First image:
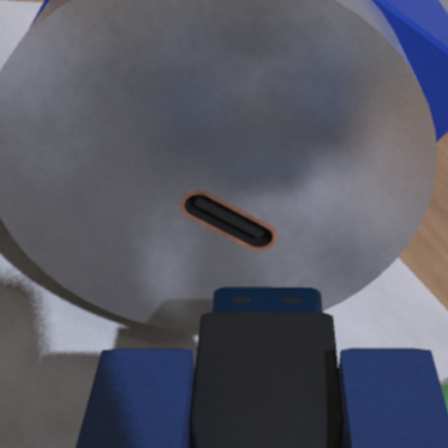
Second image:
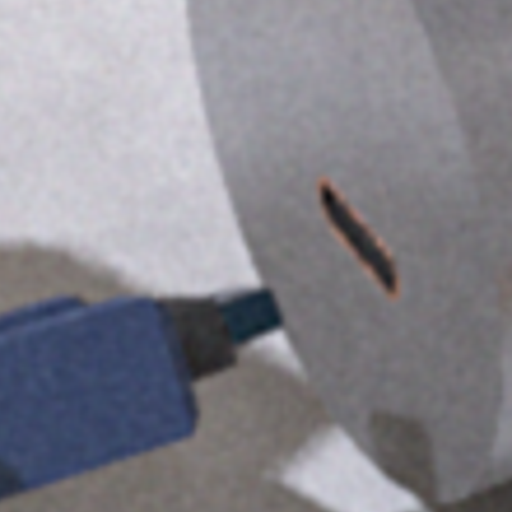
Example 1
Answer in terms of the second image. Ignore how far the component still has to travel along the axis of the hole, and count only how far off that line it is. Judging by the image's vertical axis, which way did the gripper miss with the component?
Down
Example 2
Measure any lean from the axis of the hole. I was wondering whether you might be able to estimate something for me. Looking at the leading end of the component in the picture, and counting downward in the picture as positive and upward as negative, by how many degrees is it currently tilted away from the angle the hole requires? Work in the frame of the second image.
-2°
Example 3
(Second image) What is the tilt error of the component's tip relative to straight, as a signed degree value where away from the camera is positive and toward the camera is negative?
-2°
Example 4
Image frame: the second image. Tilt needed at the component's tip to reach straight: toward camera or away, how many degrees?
Away, 2°
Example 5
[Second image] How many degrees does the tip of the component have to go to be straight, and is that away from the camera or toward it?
2°, away from the camera
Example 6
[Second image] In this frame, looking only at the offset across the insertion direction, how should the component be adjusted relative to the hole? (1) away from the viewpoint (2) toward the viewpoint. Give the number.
1
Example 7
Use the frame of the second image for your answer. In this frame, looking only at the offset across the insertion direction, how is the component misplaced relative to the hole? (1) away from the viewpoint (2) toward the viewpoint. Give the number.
2
